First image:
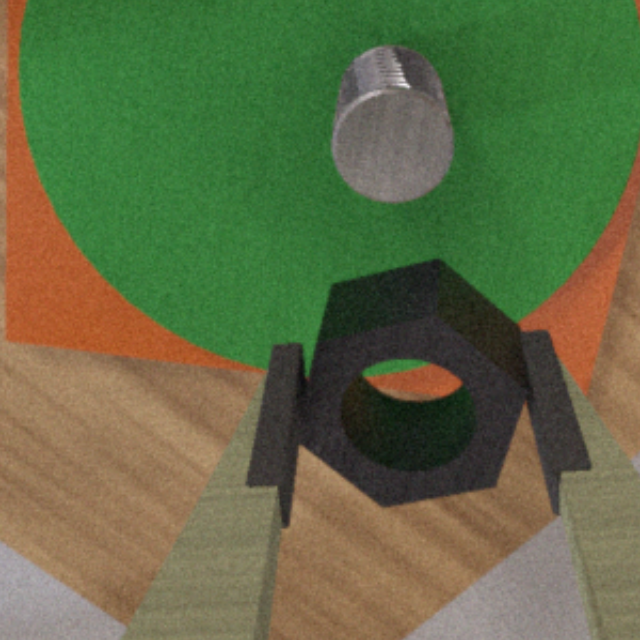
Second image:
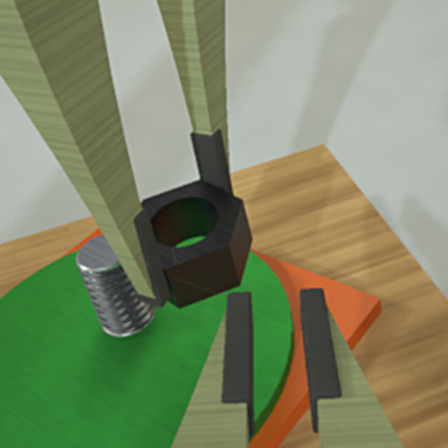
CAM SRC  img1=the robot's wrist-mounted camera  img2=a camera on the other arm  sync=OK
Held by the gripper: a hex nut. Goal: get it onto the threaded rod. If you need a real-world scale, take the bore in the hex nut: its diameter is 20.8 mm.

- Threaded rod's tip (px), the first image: (393, 148)
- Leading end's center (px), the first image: (414, 350)
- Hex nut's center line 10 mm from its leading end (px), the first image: (410, 387)
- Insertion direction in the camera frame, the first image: [0.00, -0.32, 0.95]
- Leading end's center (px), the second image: (196, 261)
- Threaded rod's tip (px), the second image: (104, 249)
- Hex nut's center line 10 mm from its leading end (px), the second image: (189, 238)
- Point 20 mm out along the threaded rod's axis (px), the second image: (86, 201)
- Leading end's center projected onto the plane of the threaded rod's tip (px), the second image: (197, 266)
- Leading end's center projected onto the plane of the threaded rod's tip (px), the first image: (413, 344)

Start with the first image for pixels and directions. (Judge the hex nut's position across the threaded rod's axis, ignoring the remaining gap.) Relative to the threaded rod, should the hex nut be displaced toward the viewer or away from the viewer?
Toward the viewer

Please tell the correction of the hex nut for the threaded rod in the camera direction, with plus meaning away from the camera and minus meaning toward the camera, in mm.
-35.5 mm

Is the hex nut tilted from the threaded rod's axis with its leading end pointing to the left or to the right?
Right

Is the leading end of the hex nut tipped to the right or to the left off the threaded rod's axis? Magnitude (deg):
5.1 deg right

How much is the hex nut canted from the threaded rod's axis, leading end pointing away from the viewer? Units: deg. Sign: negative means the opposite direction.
-2.7

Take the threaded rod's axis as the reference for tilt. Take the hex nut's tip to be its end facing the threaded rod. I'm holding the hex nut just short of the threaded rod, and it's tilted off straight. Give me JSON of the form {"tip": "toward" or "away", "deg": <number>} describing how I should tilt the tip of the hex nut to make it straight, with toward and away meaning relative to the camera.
{"tip": "away", "deg": 2.7}

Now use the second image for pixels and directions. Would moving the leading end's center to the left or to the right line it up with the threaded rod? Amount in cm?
2.60 cm left

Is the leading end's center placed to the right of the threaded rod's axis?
Yes

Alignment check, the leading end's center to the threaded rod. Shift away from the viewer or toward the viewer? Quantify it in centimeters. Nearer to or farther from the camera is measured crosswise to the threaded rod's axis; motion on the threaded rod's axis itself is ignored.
2.42 cm away

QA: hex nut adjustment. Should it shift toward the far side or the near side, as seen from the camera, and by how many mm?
Far side, 24.2 mm
